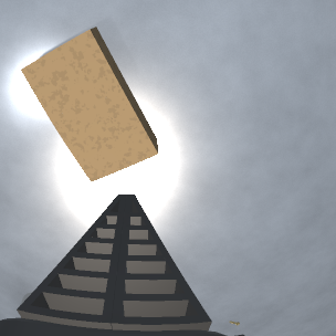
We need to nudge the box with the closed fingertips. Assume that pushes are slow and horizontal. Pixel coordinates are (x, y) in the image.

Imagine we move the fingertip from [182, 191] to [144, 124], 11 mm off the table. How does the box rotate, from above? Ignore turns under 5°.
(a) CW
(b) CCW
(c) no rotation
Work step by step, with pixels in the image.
In the image, it goes mostly up.
The center of mass is at [92, 107].
The push's line passes right of the center of mass.
Pushing up, right of the center of mass, turns it counterclockwise.
Answer: b
